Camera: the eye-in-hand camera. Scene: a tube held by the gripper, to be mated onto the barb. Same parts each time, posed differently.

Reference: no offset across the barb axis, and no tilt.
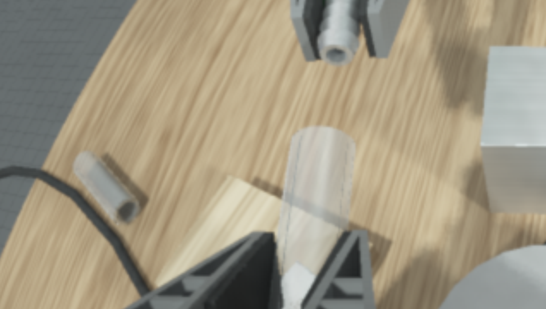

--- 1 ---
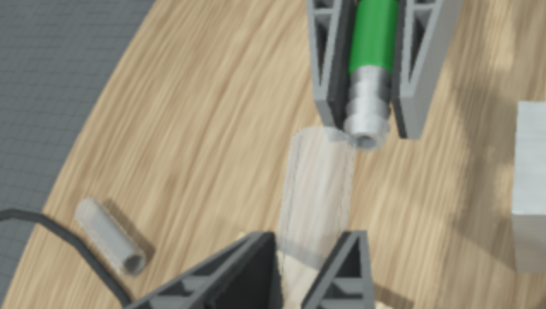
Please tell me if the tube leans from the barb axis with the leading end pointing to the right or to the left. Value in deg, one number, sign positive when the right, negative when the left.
0
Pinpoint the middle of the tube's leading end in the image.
[323, 143]

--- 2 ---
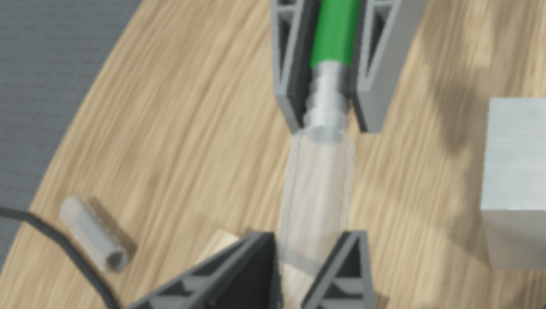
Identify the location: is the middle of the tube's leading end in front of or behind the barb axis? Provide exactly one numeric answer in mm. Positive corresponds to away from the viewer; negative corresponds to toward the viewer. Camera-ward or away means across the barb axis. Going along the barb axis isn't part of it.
0.0
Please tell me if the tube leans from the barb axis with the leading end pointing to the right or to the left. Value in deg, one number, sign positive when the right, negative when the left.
0
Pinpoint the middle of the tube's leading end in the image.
[323, 143]

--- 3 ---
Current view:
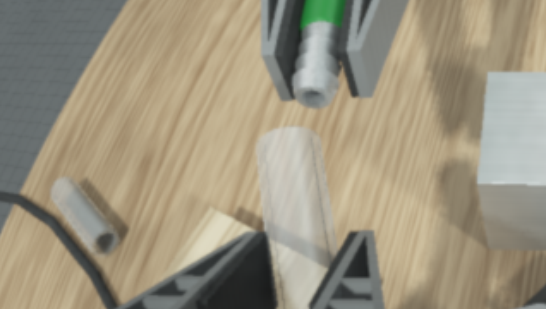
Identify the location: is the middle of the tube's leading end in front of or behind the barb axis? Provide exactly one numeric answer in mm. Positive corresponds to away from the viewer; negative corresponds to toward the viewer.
9.5
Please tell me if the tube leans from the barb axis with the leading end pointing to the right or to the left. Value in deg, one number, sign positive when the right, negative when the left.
-14
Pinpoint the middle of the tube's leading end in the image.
[288, 143]

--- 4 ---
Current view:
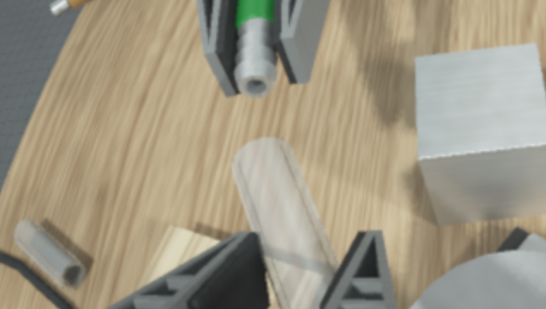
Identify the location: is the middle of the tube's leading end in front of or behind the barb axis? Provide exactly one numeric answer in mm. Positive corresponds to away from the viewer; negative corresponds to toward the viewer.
5.2
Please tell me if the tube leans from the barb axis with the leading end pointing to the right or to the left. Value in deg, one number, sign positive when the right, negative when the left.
-16
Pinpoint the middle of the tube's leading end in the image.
[261, 158]

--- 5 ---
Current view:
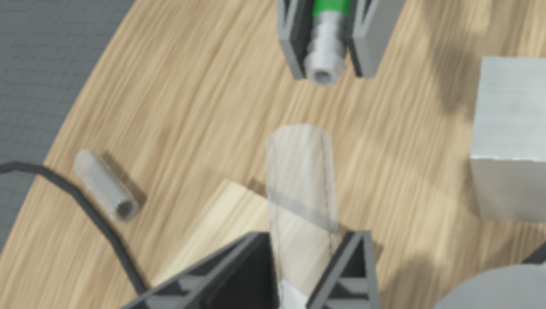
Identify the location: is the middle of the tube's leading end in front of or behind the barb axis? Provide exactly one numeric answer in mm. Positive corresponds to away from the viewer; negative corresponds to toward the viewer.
-7.7
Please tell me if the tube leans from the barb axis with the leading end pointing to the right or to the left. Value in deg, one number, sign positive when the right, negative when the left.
-11
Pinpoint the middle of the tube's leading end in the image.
[298, 139]

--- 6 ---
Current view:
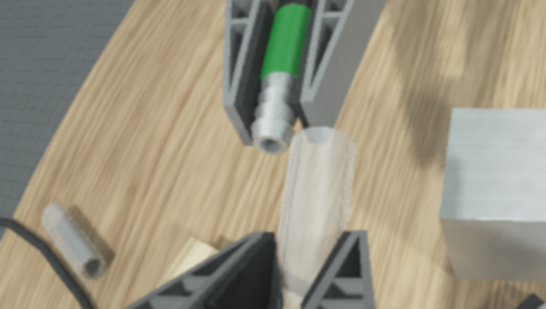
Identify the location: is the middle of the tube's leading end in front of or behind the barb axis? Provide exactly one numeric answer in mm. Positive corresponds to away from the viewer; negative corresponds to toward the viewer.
-6.3
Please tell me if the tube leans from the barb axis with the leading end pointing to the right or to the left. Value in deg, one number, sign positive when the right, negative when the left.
0
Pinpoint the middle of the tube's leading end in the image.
[324, 144]

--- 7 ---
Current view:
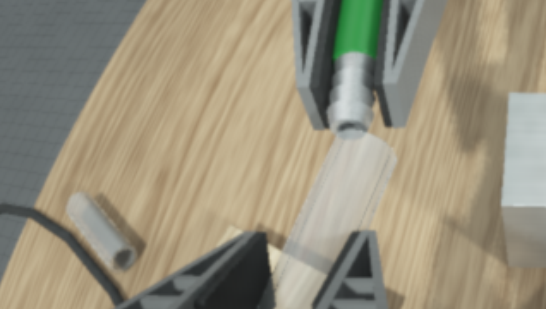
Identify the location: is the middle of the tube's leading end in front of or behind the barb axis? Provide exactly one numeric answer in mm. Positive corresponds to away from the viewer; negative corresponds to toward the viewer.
3.9
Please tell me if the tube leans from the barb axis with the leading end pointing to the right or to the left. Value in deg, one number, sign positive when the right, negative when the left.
17
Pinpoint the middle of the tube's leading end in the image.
[366, 149]
